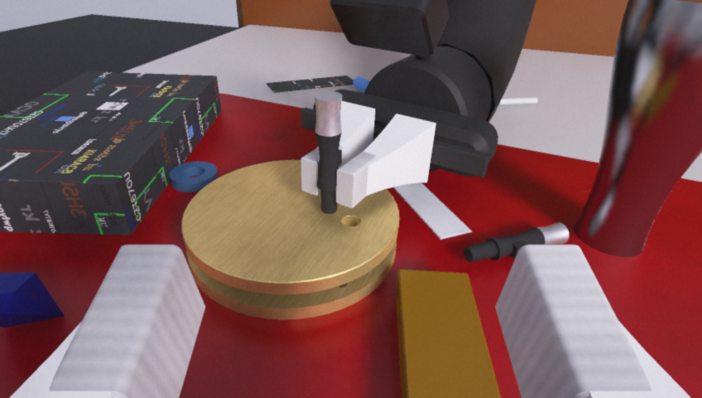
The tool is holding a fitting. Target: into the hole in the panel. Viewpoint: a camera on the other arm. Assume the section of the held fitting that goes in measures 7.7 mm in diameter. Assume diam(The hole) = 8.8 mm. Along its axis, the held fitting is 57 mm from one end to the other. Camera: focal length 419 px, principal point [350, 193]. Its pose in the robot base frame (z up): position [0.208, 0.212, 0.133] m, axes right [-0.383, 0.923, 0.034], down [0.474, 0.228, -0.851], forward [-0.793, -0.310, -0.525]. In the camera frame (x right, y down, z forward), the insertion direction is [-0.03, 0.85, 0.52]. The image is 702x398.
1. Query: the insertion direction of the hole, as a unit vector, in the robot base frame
[0.00, 0.00, -1.00]
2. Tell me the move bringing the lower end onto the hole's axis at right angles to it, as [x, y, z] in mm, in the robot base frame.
[2.0, 12.3, 0.0]
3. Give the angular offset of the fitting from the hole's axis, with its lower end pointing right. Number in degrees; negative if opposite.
+1
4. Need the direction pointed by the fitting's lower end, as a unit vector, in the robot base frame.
[-0.04, 0.00, -1.00]
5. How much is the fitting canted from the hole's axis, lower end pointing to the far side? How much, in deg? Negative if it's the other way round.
+2
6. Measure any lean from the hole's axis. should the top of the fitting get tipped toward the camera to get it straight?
no
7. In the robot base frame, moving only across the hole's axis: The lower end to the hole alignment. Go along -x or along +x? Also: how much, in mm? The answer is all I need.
+x, 2.0 mm
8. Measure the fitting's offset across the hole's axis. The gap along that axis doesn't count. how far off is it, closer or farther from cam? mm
farther, 6.6 mm
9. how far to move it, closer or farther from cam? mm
closer, 6.6 mm
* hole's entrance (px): [351, 220]
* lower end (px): [329, 209]
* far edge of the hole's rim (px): [351, 215]
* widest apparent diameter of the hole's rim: 19 px
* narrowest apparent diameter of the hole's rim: 11 px
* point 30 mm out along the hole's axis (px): [353, 164]
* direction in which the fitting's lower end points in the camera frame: [-0.02, 0.83, 0.56]
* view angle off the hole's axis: 55°
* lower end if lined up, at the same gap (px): [351, 217]
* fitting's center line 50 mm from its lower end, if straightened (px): [330, 110]
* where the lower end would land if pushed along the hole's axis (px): [329, 212]
